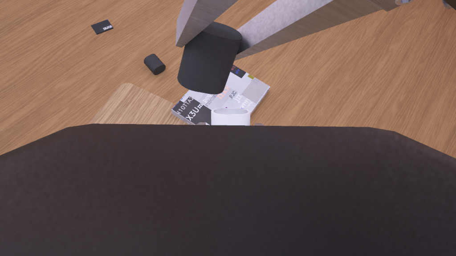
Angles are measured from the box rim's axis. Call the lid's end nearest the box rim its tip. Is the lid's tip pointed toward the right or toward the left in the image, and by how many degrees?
Toward the left, 16°
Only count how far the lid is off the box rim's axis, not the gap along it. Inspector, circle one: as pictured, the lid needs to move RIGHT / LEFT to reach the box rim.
Right
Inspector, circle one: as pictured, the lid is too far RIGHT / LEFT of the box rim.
Left
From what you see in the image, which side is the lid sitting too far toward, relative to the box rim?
The left
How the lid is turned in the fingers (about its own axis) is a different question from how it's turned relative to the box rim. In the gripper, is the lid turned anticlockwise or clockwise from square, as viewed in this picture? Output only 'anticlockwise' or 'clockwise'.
clockwise
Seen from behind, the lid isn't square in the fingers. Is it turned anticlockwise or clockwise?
clockwise
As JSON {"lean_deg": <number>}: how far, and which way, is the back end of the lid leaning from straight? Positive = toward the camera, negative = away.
{"lean_deg": 20}
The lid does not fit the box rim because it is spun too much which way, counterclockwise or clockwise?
counterclockwise
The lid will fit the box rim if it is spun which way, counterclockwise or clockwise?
clockwise
